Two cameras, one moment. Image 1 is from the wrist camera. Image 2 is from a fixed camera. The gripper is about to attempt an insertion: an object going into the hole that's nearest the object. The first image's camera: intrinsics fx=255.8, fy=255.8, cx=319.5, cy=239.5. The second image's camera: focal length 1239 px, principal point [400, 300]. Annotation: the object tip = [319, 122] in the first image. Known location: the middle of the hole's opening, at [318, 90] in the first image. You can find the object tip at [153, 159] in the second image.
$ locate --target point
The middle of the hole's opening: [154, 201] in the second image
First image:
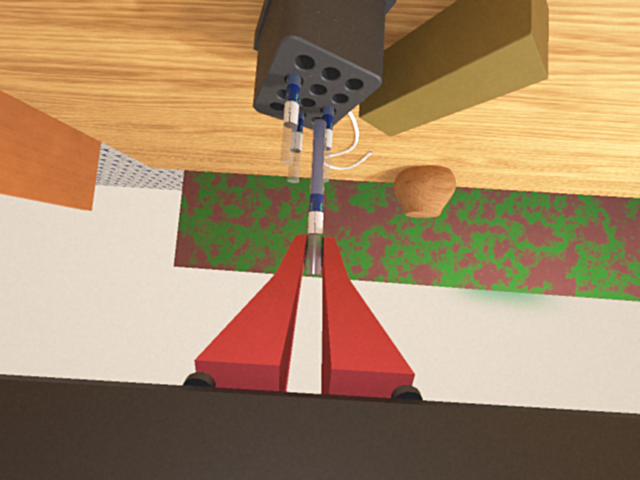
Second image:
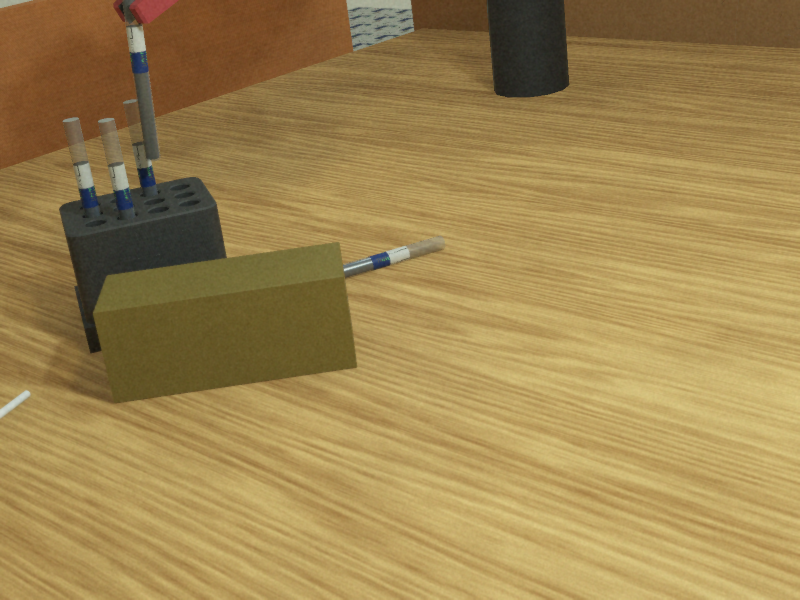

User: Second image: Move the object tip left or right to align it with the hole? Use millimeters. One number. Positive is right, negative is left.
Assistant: -3.8
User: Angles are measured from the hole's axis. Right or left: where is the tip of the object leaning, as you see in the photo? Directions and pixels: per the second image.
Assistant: left
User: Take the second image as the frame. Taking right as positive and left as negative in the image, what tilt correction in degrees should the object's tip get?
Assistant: 4°
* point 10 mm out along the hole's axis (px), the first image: [316, 105]
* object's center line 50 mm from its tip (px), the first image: [316, 202]
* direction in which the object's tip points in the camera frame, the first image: [0.04, -0.99, 0.12]
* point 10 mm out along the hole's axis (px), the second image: [150, 182]
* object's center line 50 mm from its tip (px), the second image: [139, 63]
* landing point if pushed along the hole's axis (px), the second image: [161, 200]
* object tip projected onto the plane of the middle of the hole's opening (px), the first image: [322, 87]
